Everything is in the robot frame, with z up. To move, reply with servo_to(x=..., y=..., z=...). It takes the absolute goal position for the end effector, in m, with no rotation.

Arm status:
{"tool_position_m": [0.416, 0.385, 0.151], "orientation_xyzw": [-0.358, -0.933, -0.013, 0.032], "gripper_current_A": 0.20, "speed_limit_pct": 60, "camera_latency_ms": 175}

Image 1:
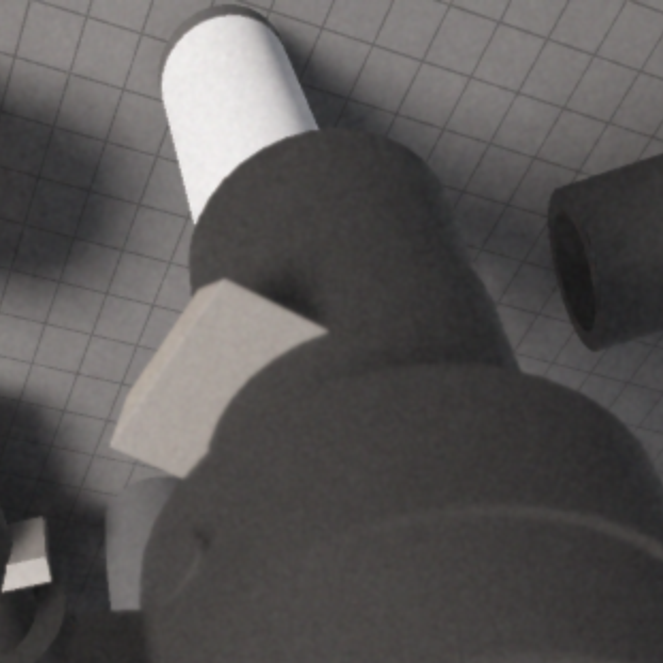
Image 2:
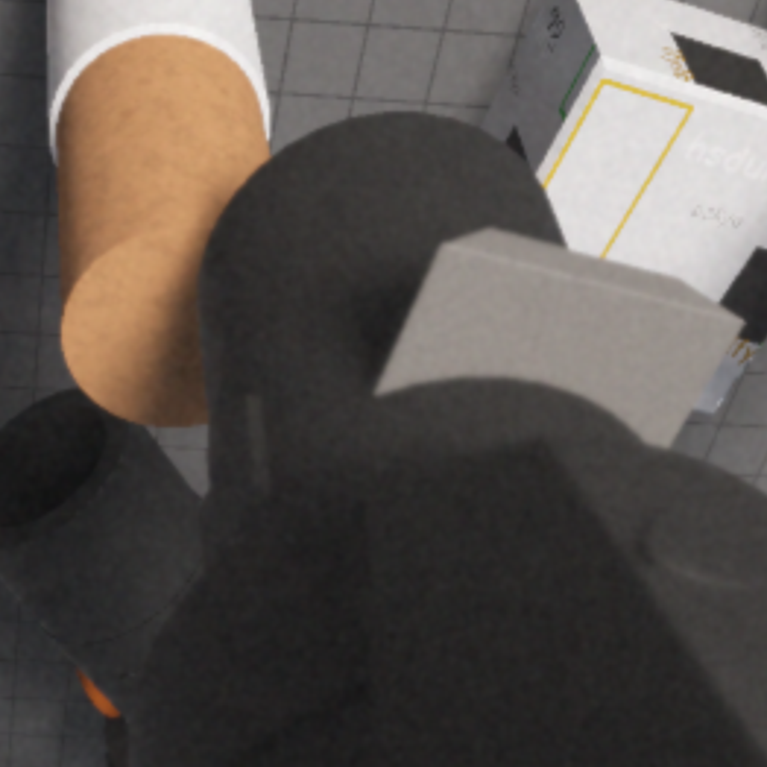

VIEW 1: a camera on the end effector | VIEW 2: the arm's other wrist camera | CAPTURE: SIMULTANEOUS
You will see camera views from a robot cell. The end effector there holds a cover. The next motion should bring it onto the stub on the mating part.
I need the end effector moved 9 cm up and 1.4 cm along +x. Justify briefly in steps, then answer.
Now at [0.416, 0.385, 0.151]
Move by [0.014, 0.000, 0.090]
x: 0.416 + 0.014 = 0.430
y: 0.385 + 0.000 = 0.385
z: 0.151 + 0.090 = 0.241
Final answer: servo_to(x=0.430, y=0.385, z=0.241)
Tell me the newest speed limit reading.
60%
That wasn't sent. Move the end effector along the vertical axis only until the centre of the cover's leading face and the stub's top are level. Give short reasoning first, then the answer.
Now at [0.416, 0.385, 0.151]
Move by [0.000, 0.000, -0.003]
x: 0.416 + 0.000 = 0.416
y: 0.385 + 0.000 = 0.385
z: 0.151 - 0.003 = 0.148
Final answer: servo_to(x=0.416, y=0.385, z=0.148)
